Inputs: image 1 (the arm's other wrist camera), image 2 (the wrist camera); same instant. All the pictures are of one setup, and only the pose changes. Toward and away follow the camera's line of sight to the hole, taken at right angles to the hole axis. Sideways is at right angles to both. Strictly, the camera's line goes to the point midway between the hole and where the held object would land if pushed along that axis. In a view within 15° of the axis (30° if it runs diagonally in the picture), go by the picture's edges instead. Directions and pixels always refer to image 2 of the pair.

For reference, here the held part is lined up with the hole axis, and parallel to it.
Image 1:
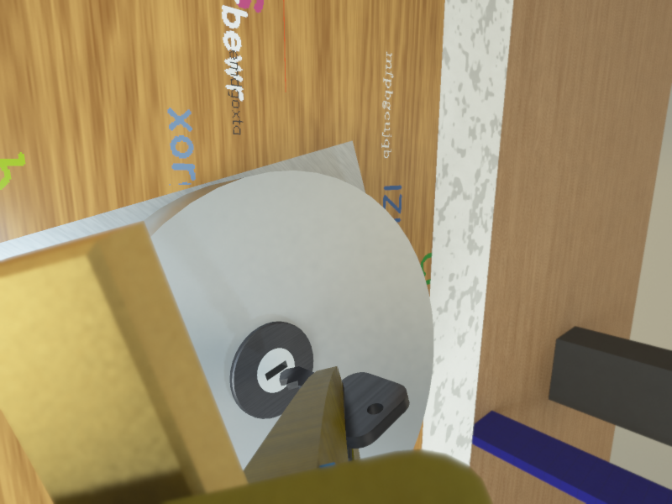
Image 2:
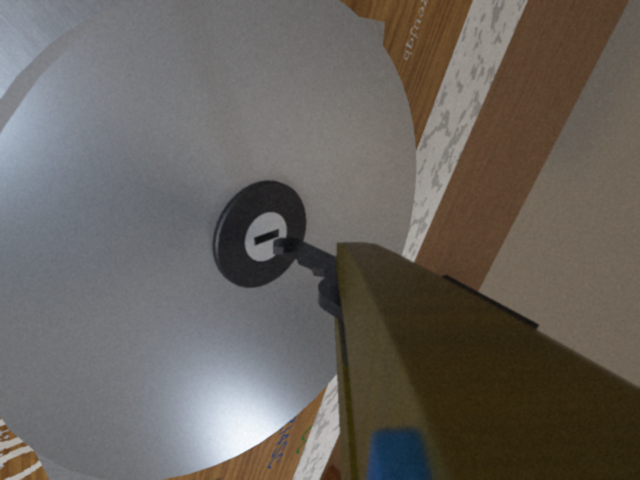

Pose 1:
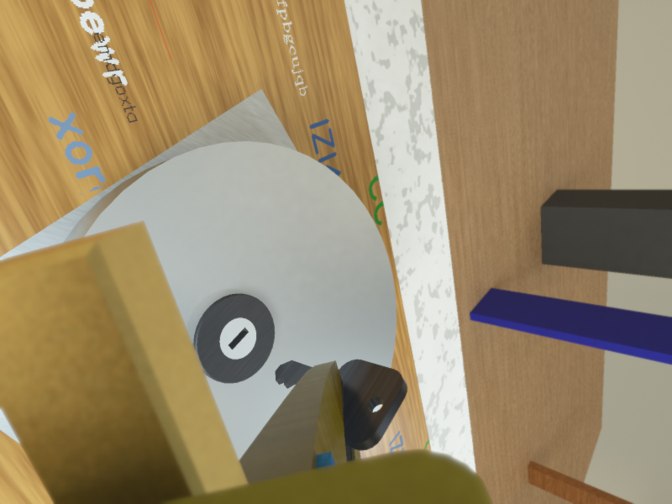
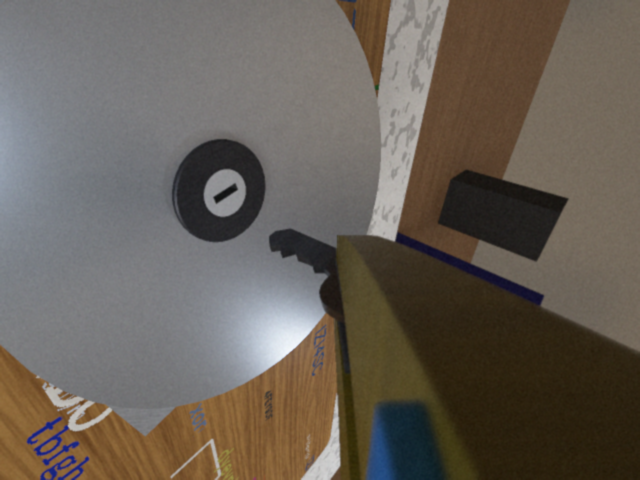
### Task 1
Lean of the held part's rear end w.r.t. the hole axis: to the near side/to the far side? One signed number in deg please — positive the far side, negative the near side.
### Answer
2

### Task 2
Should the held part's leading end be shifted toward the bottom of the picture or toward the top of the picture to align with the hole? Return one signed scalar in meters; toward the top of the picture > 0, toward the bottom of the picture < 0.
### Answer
0.006

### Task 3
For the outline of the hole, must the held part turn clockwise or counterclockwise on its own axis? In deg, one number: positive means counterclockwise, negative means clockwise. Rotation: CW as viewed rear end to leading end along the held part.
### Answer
-1

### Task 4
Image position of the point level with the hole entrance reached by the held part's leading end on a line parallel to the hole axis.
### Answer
(225, 215)

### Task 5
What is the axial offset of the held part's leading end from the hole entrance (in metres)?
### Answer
0.022 m

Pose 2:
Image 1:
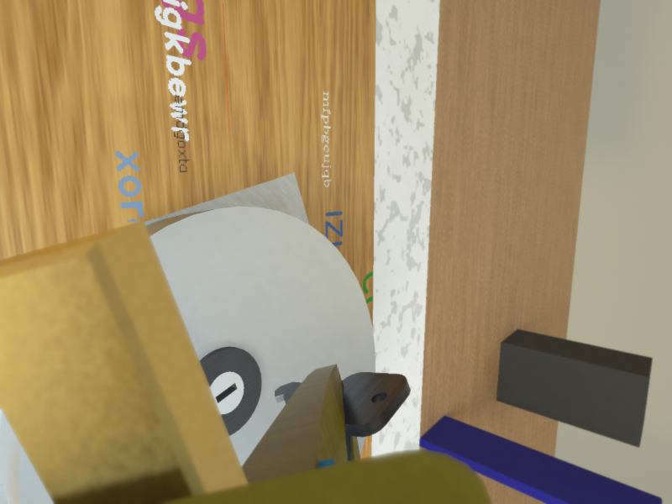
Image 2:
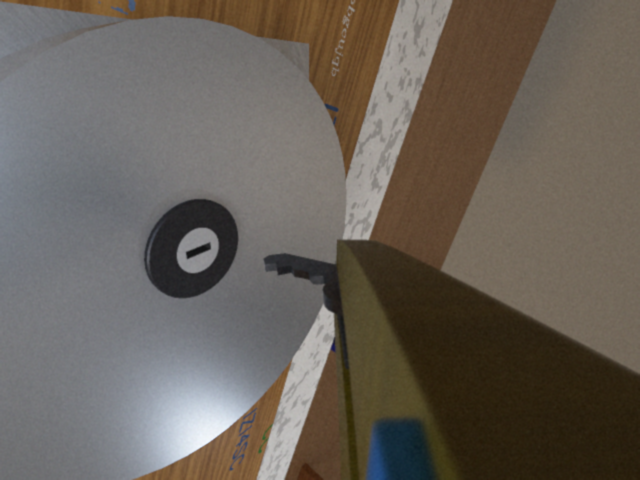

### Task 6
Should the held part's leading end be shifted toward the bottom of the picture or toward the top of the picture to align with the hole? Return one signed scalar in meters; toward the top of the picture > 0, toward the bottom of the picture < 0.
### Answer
-0.005

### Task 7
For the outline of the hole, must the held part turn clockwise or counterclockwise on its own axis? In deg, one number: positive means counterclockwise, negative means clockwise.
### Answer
1

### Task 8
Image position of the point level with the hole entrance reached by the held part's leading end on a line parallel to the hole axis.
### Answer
(208, 234)

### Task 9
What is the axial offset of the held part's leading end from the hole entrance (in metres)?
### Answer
0.024 m
